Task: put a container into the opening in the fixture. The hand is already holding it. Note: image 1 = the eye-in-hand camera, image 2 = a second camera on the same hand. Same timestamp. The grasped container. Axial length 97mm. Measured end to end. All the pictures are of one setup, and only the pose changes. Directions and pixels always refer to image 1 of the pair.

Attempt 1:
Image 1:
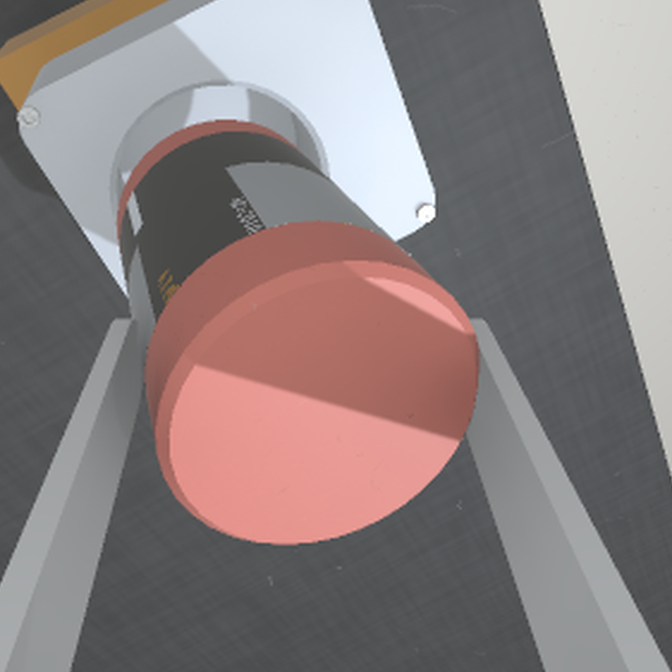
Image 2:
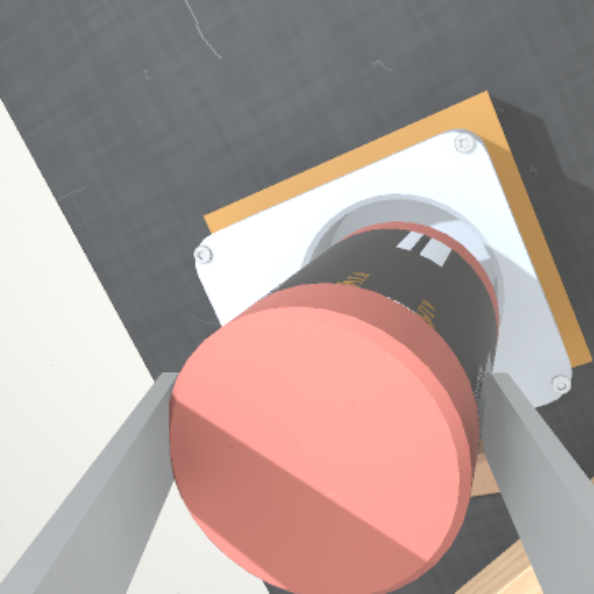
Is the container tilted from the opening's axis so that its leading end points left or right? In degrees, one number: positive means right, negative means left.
-5

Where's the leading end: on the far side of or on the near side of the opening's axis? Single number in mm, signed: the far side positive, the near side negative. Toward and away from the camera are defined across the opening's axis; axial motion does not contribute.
-0.9
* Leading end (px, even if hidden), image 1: [221, 220]
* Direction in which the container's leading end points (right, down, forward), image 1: [-0.27, -0.43, 0.86]

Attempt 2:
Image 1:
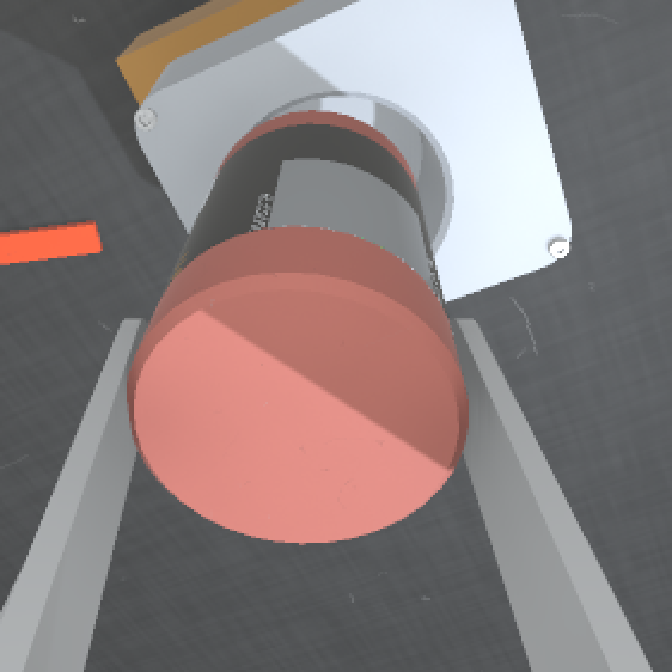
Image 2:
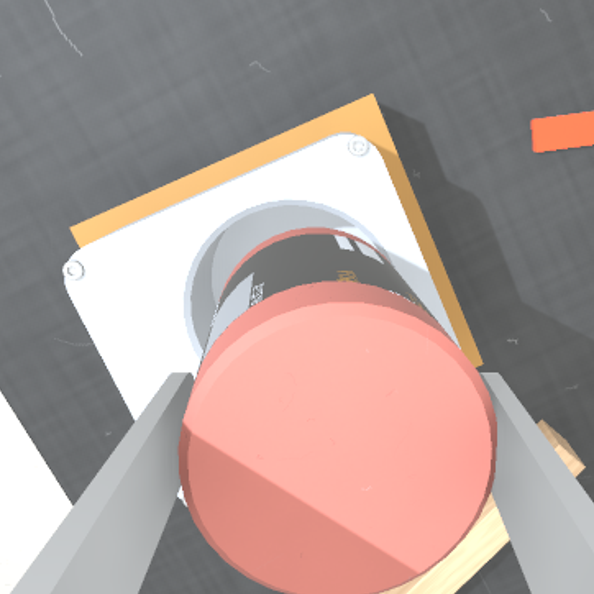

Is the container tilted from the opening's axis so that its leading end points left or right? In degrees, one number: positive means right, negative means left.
5

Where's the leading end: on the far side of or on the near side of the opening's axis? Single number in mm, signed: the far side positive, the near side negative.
-3.4
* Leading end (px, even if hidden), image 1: [314, 210]
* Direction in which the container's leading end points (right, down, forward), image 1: [0.08, -0.48, 0.87]

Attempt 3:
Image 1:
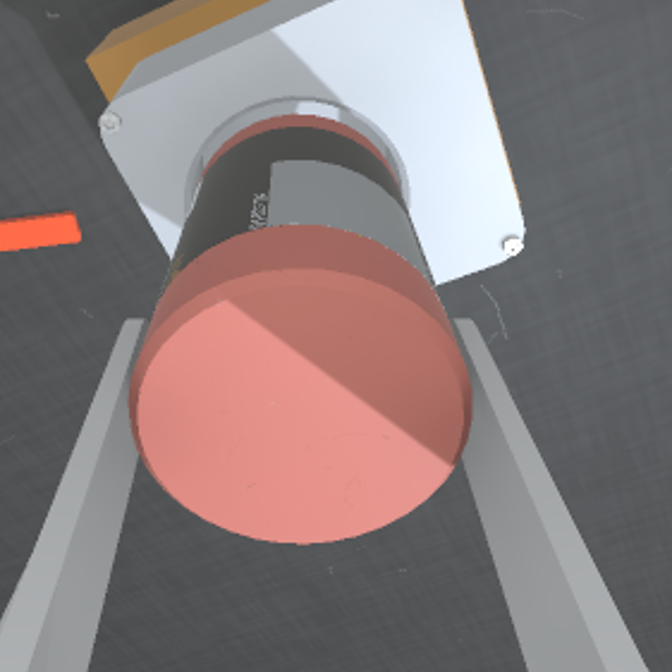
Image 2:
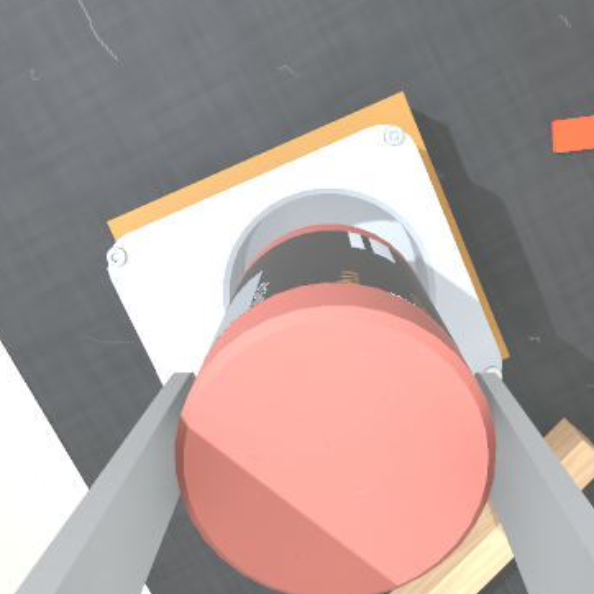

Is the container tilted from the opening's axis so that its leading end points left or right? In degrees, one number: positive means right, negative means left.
1

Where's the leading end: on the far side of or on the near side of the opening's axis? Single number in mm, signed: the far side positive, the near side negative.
-4.5
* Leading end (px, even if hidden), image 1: [297, 213]
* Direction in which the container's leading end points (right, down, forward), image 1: [0.02, -0.46, 0.89]
